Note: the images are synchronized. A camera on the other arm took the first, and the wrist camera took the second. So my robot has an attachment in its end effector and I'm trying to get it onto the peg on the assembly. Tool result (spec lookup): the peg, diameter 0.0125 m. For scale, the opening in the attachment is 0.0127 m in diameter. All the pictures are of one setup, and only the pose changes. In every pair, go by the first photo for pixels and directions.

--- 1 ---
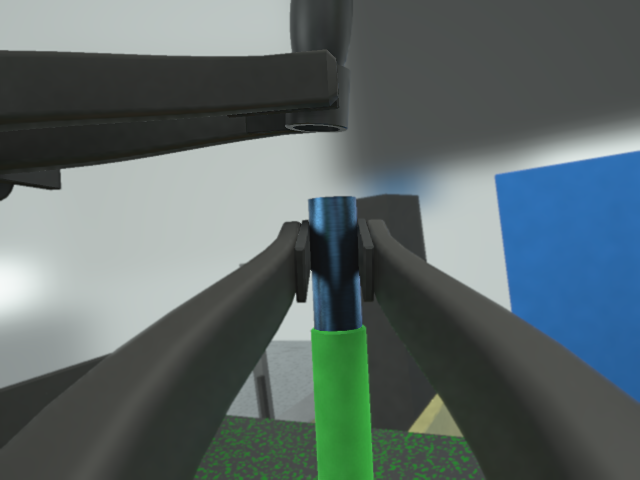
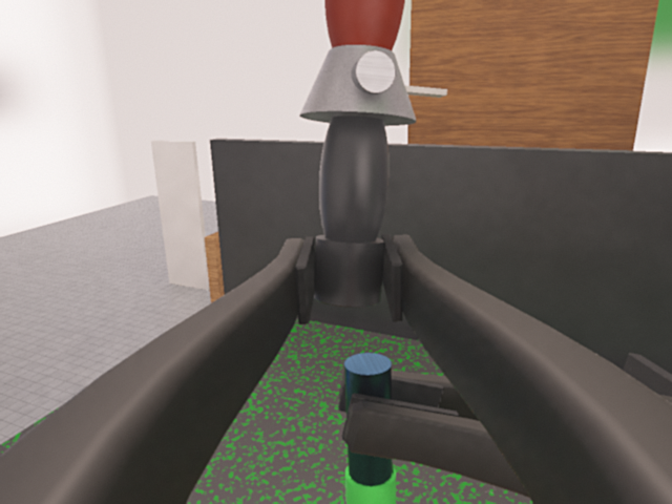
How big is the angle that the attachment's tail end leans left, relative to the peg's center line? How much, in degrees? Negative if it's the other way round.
-5
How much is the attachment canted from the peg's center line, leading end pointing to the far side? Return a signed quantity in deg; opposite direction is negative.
6
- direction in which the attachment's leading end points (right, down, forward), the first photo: [-0.04, 0.99, 0.10]
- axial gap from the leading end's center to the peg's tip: 19.5 mm

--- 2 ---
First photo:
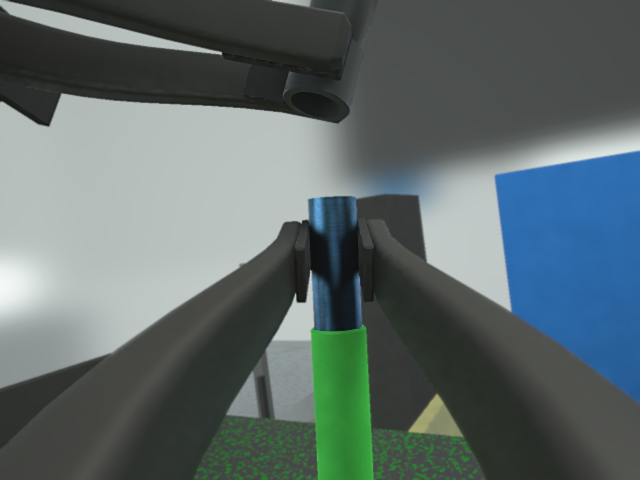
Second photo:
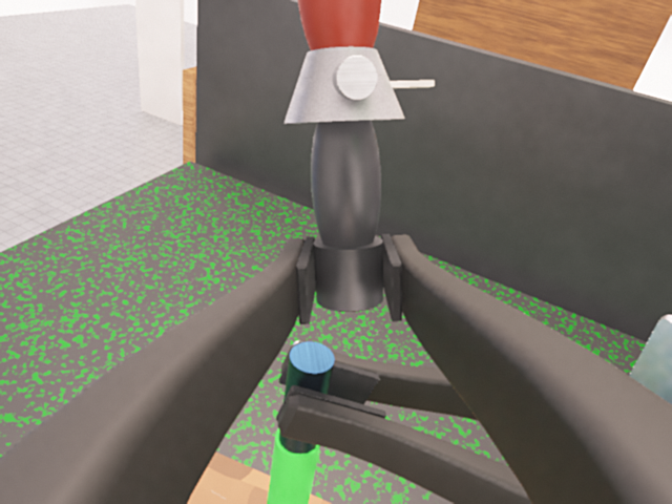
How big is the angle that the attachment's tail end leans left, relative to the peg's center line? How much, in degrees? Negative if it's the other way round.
-17
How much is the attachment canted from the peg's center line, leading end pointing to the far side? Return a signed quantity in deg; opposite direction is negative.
-10
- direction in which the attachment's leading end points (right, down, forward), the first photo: [-0.25, 0.96, -0.16]
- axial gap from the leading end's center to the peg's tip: 22.4 mm

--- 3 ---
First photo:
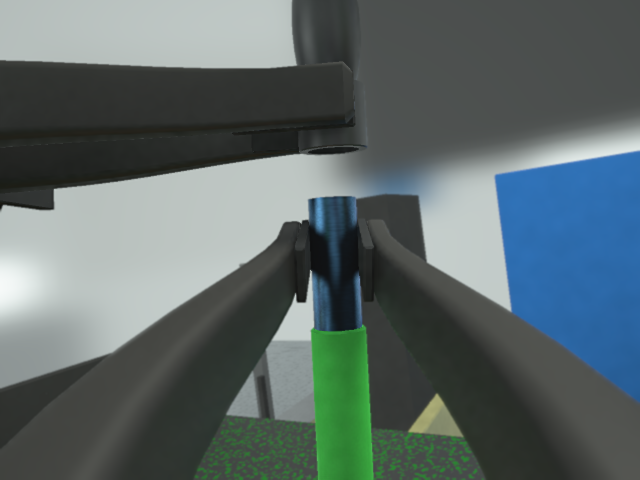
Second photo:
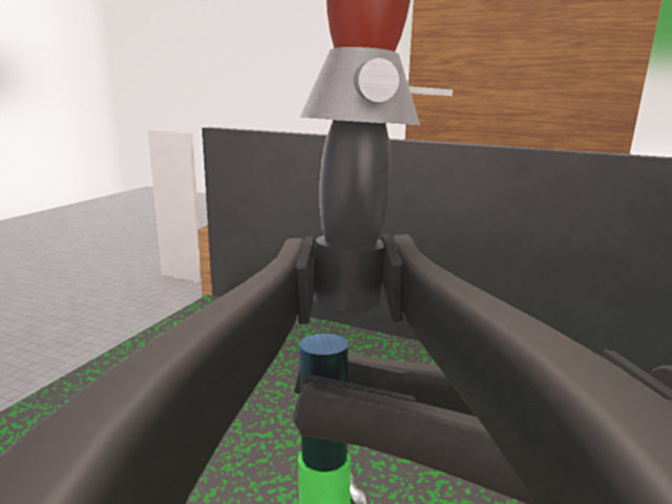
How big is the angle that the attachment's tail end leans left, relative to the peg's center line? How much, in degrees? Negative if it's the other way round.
1
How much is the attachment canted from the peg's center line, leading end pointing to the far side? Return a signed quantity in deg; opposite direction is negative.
3
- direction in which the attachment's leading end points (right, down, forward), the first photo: [0.06, 1.00, 0.06]
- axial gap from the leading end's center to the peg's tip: 11.2 mm

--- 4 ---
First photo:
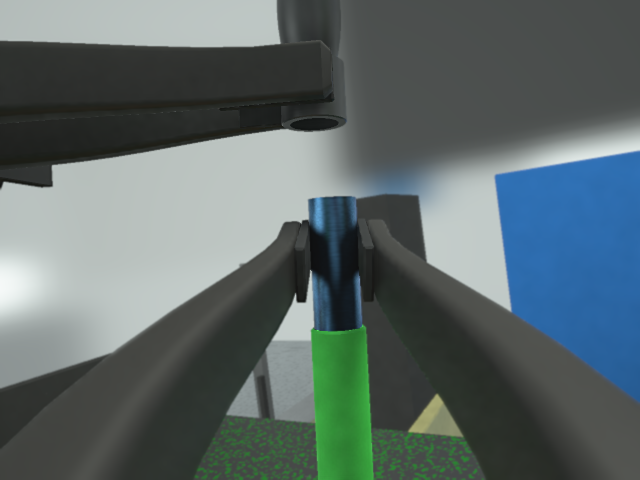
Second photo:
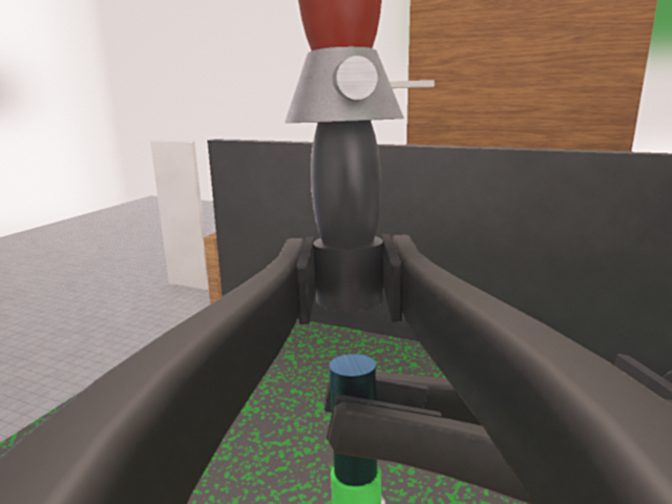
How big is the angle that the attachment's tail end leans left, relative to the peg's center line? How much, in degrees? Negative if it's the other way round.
0
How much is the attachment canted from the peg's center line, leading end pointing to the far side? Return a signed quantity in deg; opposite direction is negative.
0
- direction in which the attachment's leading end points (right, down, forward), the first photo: [0.05, 1.00, 0.00]
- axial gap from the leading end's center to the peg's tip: 19.5 mm

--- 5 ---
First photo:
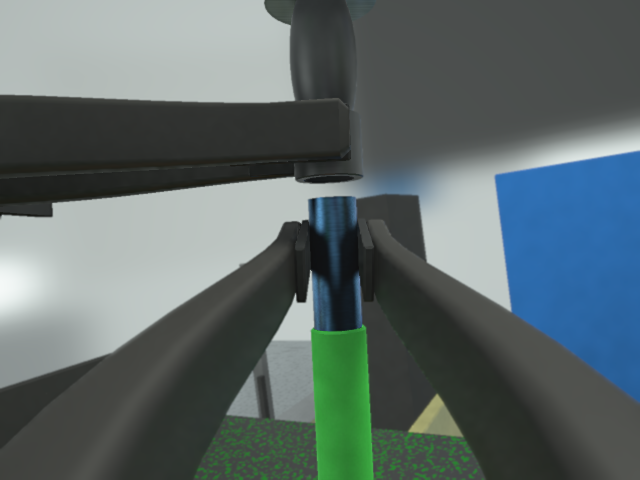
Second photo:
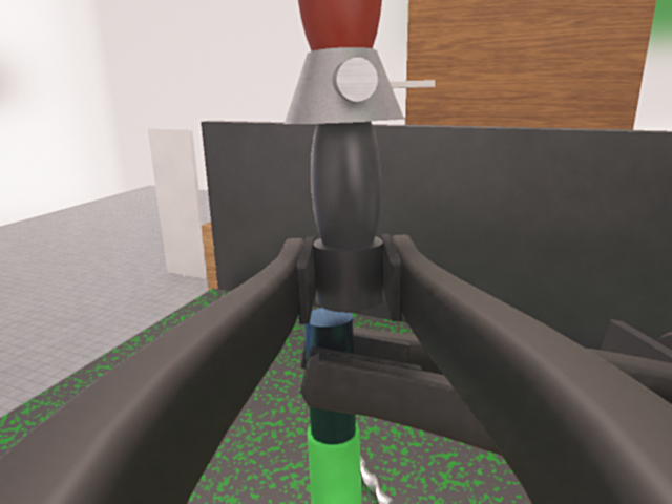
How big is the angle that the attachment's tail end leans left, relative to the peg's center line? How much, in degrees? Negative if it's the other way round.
0
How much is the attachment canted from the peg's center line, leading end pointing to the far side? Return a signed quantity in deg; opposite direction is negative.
0
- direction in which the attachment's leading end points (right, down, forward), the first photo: [0.05, 1.00, 0.00]
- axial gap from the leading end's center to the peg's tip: 4.2 mm

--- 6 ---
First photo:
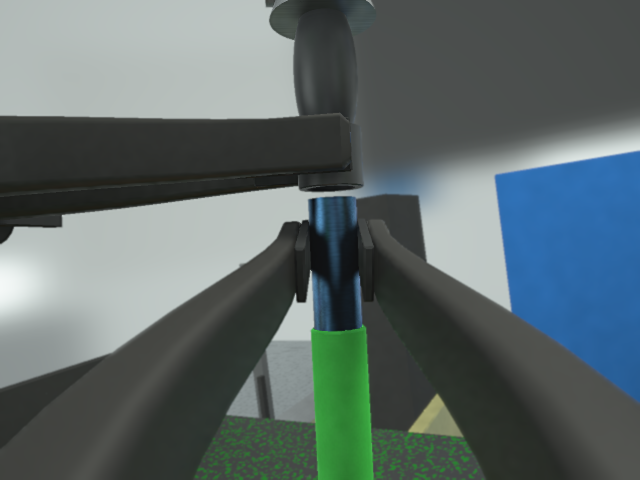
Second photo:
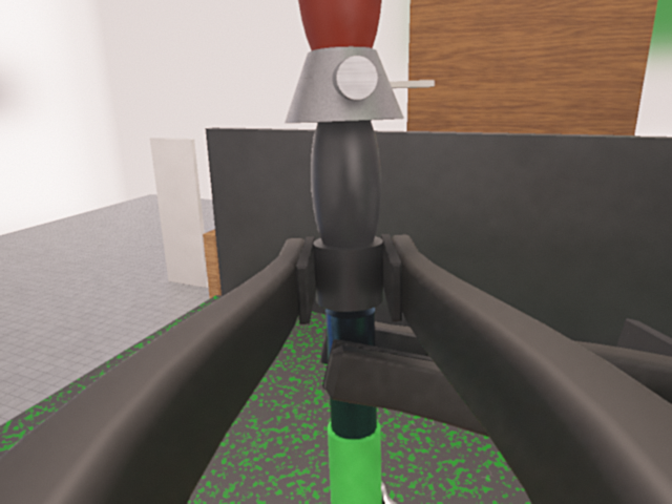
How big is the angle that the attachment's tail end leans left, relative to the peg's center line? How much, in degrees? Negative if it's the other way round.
0
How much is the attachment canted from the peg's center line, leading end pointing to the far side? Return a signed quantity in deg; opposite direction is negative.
0
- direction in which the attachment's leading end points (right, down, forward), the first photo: [0.05, 1.00, 0.00]
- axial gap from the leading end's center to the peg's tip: 2.6 mm
